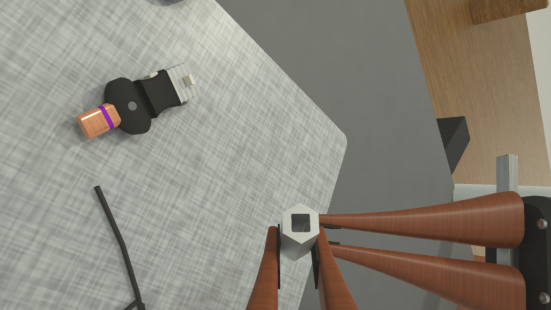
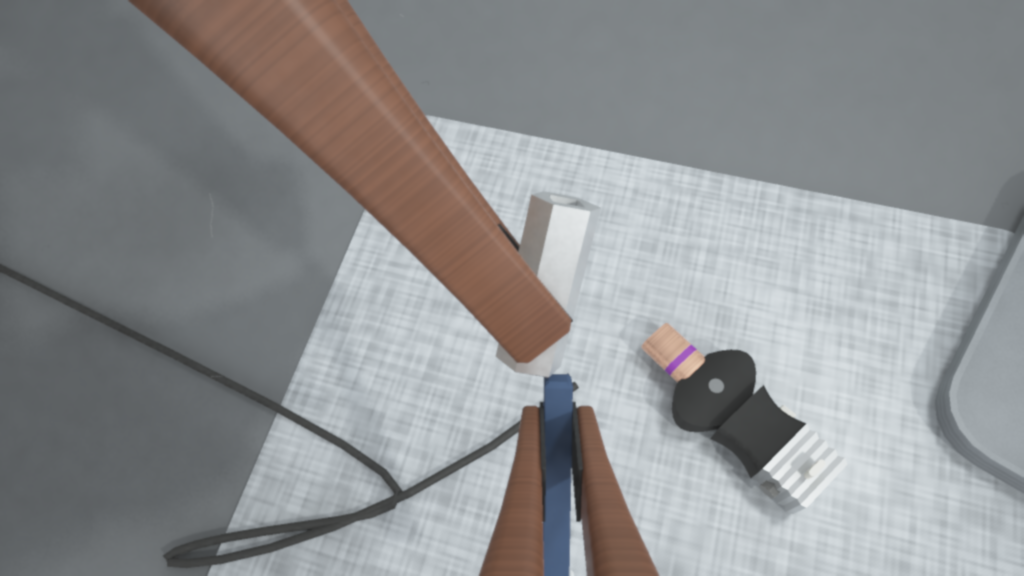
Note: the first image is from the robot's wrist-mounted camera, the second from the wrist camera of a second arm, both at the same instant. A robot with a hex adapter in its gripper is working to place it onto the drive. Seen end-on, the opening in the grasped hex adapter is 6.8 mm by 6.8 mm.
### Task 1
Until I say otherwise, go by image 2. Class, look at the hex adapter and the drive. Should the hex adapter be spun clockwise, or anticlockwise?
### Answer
clockwise

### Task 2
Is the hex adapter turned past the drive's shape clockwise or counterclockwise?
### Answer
counterclockwise

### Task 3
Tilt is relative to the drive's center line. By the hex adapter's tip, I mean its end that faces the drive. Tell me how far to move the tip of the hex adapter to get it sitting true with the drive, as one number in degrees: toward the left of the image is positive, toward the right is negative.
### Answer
-12°

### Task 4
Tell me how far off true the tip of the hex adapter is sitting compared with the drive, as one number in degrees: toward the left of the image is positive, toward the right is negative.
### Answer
12°

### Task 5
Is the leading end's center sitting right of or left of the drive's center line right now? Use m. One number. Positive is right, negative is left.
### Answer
-0.0067

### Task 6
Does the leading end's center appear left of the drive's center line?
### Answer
yes

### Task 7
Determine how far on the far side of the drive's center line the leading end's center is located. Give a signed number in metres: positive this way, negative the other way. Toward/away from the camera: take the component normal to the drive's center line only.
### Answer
+0.0001

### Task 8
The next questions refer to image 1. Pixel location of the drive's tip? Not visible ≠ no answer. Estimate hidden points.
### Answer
x=295, y=229

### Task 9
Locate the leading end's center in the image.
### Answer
x=294, y=244

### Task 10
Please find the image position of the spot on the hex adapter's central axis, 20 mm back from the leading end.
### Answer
x=297, y=233

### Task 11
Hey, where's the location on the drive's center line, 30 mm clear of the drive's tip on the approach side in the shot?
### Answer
x=298, y=227

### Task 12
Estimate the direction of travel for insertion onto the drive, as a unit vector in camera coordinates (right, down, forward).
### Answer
[0.02, 0.22, 0.98]

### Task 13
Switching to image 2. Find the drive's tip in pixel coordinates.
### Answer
x=558, y=377

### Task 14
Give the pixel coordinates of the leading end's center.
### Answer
x=528, y=362

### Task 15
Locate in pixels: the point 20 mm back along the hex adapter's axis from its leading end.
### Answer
x=548, y=278

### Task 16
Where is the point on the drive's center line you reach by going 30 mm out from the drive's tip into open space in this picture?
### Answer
x=559, y=247

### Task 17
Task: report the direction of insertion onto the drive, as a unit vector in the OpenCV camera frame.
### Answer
[0.01, 0.95, 0.30]

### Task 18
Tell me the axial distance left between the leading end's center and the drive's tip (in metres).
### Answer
0.0035

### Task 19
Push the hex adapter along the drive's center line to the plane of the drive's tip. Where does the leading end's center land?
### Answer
x=528, y=377

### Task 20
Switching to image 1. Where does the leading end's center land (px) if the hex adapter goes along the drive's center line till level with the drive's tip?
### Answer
x=293, y=244

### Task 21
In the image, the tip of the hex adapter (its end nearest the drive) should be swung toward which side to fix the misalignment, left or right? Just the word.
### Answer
right

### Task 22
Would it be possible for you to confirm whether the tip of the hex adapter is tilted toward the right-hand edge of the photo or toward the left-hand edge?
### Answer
It is tilted toward the left-hand edge.
